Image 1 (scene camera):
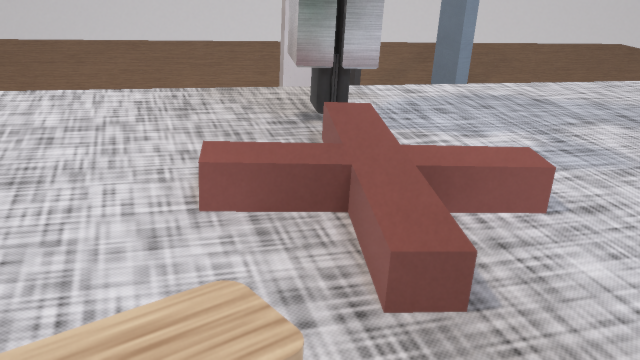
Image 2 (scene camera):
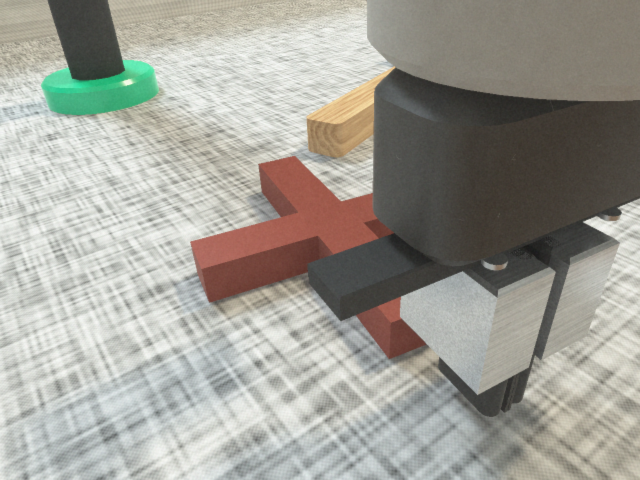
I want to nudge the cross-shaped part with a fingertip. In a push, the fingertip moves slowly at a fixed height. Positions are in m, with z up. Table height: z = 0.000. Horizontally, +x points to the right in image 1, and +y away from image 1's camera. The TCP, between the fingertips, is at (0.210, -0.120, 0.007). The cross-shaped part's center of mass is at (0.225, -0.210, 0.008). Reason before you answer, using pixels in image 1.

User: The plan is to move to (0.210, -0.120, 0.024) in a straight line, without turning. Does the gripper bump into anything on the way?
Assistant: Path of the gripper's tip: (328, 108) to (330, 72)
Height above the table: 0.007 m to 0.024 m
Nothing is in the way.
Answer: No.
